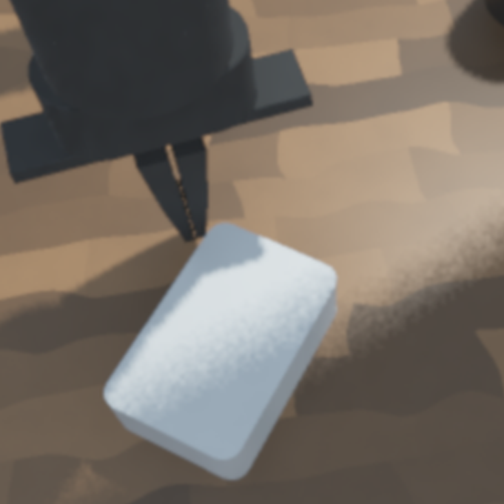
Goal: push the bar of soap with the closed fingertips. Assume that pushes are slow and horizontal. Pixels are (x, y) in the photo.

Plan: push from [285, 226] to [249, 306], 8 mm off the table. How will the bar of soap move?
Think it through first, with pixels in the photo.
In the photo, it goes mostly down.
The center of mass is at [228, 347]. Projected to the push's height, it's at [229, 352].
The push's line passes through the center of mass.
Pushing down, through the center of mass, slides it with almost no turn.
Answer: It slides along with almost no turn.
